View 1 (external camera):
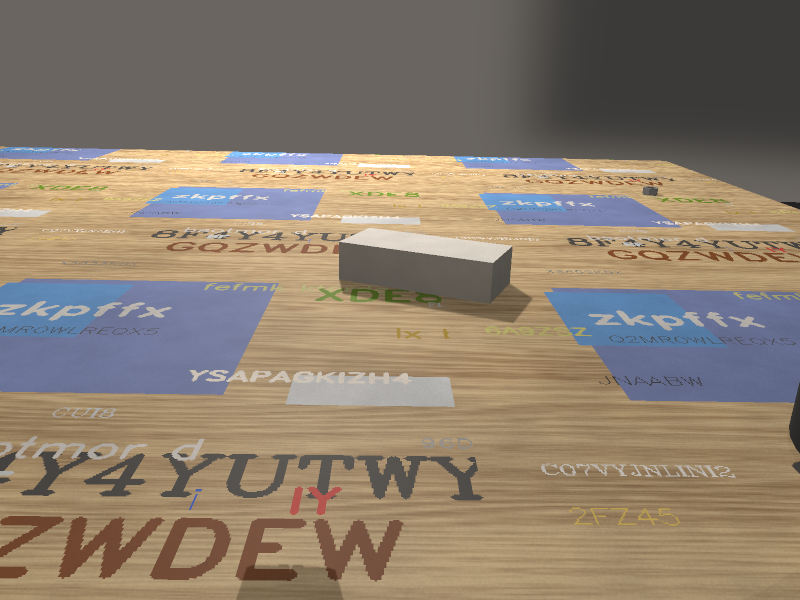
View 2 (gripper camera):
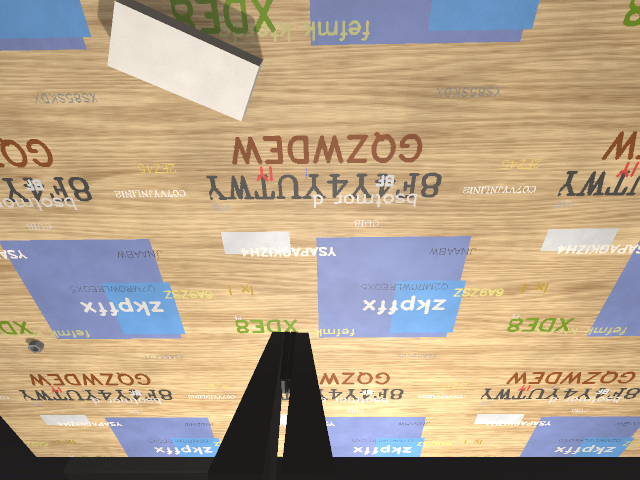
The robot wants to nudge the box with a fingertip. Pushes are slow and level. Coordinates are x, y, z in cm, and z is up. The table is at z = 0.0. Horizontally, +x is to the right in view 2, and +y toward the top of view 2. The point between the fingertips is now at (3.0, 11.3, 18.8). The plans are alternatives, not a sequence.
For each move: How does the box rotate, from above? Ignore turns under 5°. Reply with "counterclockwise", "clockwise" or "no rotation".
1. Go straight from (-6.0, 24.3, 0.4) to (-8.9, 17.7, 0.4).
counterclockwise
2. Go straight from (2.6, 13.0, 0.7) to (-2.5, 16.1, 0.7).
no rotation
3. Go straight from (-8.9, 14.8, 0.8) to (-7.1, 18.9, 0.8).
clockwise
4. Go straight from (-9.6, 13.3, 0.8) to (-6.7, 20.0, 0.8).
clockwise
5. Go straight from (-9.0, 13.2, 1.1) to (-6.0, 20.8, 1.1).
clockwise
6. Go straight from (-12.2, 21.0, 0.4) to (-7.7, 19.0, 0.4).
no rotation
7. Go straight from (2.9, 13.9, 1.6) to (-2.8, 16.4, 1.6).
no rotation
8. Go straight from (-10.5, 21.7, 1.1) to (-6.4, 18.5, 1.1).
no rotation
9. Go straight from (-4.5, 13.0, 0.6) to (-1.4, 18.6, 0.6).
counterclockwise
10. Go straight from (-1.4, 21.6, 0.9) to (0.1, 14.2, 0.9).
clockwise
